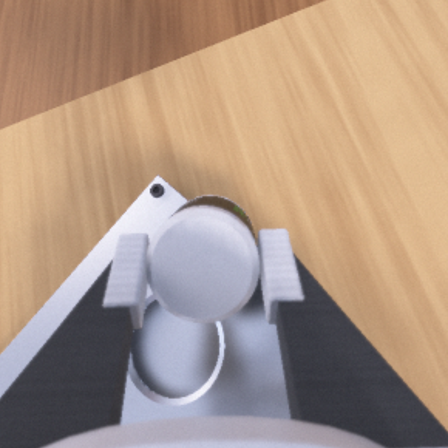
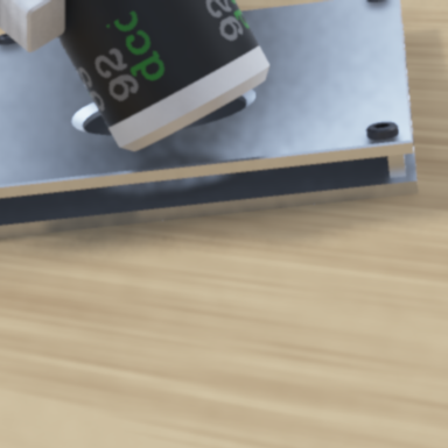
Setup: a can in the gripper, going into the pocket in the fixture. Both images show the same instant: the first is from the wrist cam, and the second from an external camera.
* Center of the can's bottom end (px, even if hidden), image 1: [211, 237]
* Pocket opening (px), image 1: [172, 344]
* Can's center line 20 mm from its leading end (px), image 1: [207, 249]
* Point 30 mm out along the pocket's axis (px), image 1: [139, 350]
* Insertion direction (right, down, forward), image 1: [0.24, 0.37, 0.90]
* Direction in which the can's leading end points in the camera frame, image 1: [0.06, 0.01, 1.00]
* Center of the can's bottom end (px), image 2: [199, 115]
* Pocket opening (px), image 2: [163, 107]
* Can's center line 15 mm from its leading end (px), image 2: [160, 44]
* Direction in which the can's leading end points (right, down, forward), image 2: [0.47, 0.87, 0.15]
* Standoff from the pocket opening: 0.80 cm
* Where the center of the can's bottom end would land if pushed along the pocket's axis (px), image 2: [205, 155]
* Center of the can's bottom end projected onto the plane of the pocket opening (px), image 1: [216, 240]
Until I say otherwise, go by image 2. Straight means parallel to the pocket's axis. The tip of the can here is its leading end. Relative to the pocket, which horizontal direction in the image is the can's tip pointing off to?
Right
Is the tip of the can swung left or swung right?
It's swung right.
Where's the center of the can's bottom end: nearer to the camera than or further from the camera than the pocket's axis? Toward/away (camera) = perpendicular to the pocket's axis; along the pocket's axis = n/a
Nearer
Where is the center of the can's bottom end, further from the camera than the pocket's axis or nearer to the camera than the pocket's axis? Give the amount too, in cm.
4.01 cm nearer
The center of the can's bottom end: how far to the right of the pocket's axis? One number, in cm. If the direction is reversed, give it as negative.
0.68
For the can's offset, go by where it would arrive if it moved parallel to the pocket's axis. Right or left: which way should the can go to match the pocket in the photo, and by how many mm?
Left, 6.8 mm
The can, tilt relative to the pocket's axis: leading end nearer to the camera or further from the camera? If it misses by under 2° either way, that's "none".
Nearer
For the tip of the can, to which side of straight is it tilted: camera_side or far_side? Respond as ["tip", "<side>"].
["tip", "camera_side"]
